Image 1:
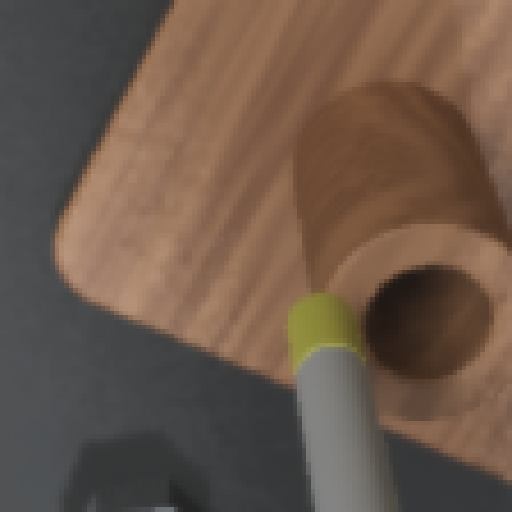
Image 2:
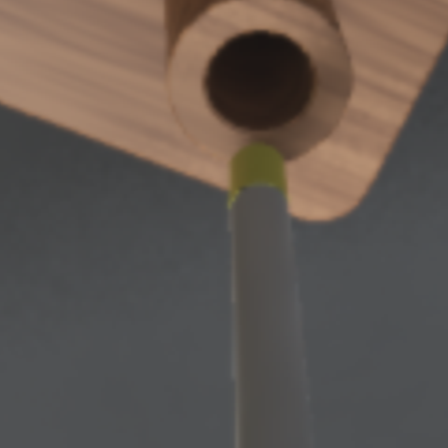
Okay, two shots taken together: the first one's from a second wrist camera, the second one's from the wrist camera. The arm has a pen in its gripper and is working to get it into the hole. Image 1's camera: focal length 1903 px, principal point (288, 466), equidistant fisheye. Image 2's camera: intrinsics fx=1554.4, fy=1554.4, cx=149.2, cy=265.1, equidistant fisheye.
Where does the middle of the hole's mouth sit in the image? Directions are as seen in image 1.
(429, 326)
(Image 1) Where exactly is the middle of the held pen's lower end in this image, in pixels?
(320, 320)
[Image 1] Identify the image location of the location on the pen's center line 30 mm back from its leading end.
(346, 452)
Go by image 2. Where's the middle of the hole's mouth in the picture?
(260, 82)
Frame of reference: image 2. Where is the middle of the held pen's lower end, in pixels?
(256, 166)
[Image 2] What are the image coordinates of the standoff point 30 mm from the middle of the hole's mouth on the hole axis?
(276, 174)
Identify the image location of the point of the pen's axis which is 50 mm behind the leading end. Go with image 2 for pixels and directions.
(268, 352)
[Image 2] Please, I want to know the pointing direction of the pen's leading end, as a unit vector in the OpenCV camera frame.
[0.03, -0.47, 0.88]
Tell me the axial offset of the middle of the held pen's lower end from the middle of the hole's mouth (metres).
0.0003 m
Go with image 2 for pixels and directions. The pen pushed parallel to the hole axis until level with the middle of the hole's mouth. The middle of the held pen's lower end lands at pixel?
(256, 165)
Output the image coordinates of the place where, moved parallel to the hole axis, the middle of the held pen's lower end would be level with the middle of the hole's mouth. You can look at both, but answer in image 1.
(320, 319)
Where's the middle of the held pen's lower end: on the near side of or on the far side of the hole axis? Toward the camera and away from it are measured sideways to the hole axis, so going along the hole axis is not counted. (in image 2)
far side
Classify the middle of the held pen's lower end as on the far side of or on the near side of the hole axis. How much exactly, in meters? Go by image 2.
far side, 0.0123 m
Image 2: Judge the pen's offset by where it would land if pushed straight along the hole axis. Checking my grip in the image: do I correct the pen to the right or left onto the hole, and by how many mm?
Right, 2.3 mm
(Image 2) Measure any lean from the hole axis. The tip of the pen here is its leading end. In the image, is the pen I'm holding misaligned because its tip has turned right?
Yes
